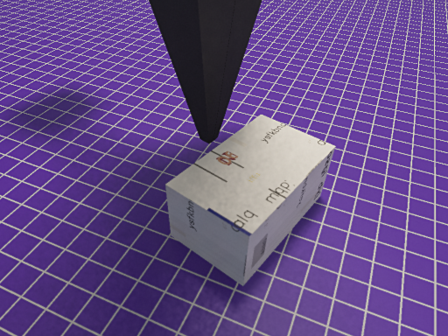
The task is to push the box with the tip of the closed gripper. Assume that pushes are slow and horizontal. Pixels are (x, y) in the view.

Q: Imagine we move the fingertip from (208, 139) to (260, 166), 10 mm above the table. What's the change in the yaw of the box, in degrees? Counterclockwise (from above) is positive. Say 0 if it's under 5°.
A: -17
